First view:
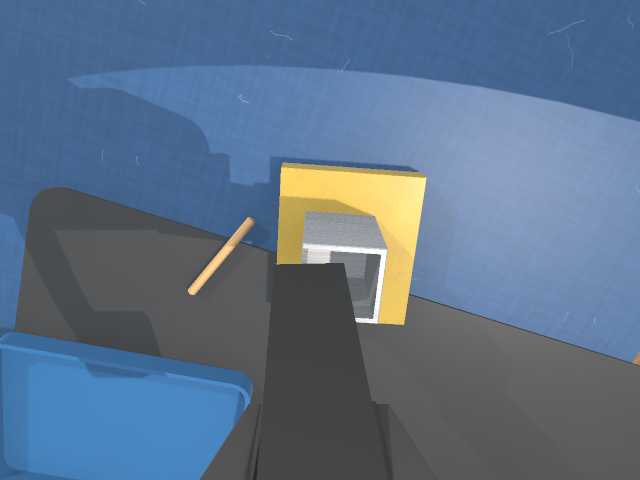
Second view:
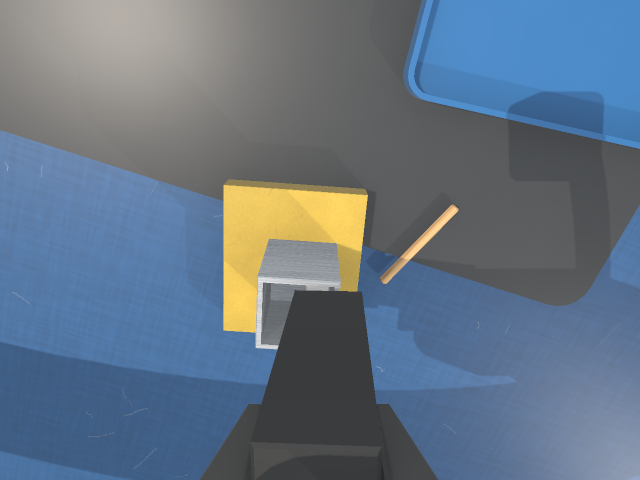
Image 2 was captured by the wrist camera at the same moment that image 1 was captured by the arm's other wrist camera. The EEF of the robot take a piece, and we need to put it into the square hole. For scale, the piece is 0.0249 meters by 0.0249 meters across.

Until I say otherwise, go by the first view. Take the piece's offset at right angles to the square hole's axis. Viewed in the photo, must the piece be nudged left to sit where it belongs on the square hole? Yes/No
No
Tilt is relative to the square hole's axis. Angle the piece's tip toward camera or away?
away
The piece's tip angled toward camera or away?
toward
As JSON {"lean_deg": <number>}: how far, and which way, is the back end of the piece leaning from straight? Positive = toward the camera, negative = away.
{"lean_deg": -7}
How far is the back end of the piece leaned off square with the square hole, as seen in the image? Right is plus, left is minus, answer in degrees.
3°
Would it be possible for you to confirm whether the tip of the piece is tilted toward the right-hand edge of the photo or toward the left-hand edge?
It is tilted toward the left-hand edge.
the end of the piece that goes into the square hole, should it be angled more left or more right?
right
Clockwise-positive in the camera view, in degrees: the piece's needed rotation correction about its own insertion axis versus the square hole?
4°
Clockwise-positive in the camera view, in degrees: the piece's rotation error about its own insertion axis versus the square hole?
-4°
